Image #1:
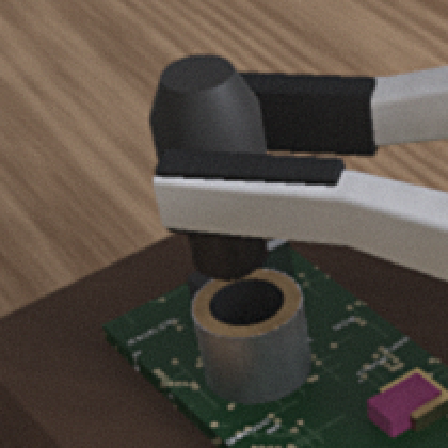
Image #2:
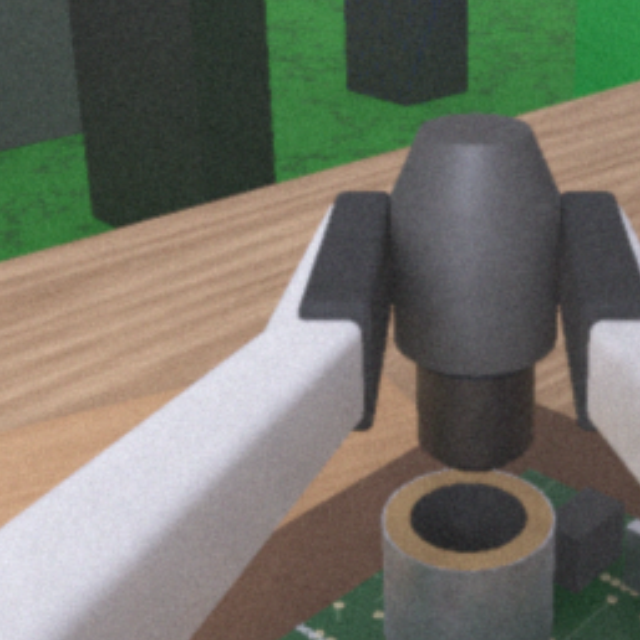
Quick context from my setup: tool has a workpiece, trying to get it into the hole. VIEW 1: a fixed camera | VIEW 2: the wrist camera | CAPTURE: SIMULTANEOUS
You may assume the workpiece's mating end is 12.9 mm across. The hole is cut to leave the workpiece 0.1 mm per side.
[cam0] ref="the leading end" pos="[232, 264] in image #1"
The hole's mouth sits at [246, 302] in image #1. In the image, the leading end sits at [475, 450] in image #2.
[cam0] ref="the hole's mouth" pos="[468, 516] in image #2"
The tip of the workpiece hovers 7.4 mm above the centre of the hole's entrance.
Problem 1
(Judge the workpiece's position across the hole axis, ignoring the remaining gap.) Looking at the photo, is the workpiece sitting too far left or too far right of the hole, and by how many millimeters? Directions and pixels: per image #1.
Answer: Too far left, 1 mm
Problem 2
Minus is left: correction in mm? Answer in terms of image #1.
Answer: 1 mm
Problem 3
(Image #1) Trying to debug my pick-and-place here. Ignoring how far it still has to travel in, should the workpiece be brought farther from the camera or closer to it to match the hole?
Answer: Closer
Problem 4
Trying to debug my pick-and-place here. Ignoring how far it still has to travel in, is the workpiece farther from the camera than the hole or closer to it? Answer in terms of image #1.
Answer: Farther
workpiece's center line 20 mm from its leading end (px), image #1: [214, 166]
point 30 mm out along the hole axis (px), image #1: [220, 155]
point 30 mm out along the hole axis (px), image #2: [467, 268]
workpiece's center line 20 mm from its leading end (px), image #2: [475, 284]
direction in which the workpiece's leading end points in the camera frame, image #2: [0.00, 0.95, 0.32]
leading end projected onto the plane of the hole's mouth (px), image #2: [475, 507]
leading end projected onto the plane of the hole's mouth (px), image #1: [238, 298]
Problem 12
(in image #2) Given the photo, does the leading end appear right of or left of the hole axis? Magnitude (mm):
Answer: 1 mm right
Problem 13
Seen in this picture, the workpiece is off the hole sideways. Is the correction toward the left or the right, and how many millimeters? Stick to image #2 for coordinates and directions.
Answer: Toward the left, 1 mm
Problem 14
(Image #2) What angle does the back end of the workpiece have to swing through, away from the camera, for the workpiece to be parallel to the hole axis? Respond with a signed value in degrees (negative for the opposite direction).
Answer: 0
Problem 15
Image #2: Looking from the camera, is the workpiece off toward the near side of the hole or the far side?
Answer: Far side
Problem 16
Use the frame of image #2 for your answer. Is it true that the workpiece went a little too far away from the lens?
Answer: Yes
